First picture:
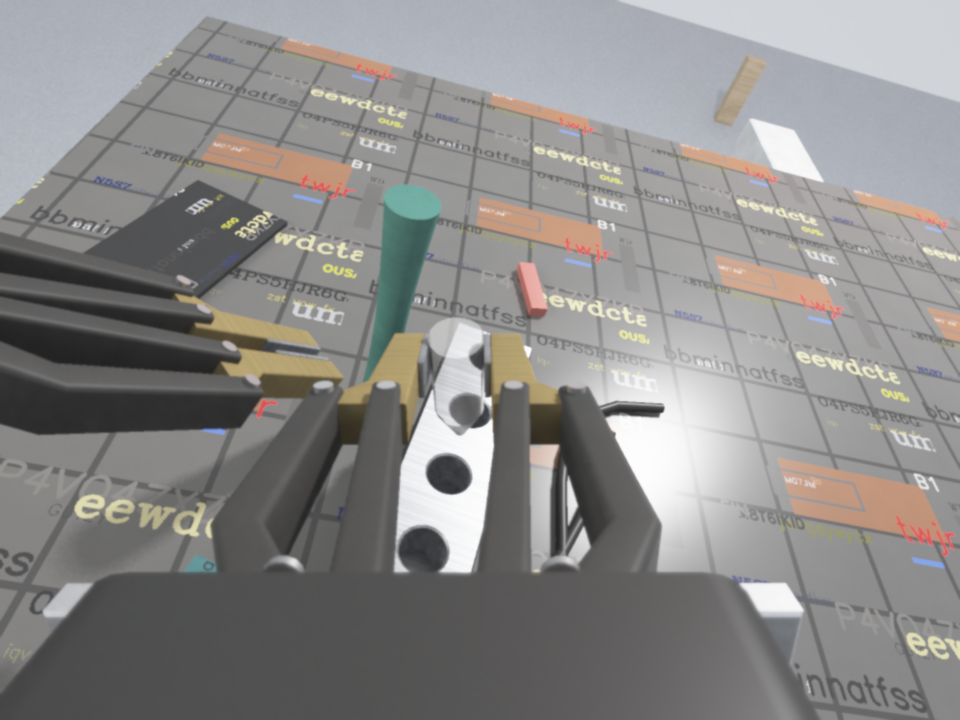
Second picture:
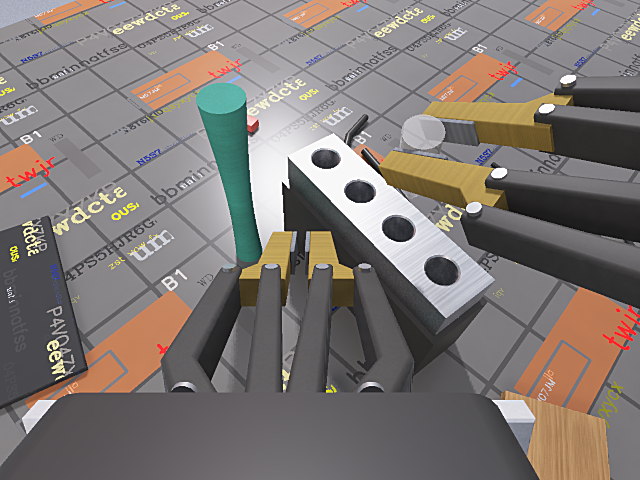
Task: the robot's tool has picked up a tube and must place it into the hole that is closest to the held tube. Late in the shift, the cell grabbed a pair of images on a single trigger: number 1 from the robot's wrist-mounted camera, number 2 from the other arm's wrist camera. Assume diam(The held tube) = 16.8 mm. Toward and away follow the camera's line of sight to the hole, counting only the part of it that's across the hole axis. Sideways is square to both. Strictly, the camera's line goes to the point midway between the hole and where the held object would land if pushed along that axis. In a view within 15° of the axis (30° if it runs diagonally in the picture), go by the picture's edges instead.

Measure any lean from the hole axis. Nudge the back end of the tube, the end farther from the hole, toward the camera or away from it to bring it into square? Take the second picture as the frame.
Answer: Away from it
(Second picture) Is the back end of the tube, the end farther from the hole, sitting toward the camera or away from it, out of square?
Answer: Toward the camera
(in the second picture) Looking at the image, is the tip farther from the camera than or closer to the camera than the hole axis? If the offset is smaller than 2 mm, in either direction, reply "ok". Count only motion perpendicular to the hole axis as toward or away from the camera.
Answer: closer
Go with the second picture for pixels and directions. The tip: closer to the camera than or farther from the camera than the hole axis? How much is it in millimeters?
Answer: closer, 3 mm
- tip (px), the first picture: (460, 431)
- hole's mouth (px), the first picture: (449, 473)
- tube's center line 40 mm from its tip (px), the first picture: (456, 357)
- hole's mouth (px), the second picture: (398, 228)
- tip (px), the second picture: (410, 195)
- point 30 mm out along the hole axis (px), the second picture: (410, 192)
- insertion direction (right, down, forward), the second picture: [-0.03, 0.56, 0.83]
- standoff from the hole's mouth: 31 mm
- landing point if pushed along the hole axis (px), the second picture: (398, 232)
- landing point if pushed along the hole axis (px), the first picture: (443, 476)
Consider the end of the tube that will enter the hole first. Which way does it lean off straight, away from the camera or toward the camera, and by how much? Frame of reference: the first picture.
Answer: Away from the camera, 4.5°
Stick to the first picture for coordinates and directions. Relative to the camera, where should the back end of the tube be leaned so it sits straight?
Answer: Away from the camera
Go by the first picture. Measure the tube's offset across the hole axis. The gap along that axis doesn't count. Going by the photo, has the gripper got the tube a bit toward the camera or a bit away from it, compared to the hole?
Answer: A bit toward the camera, 2 mm.
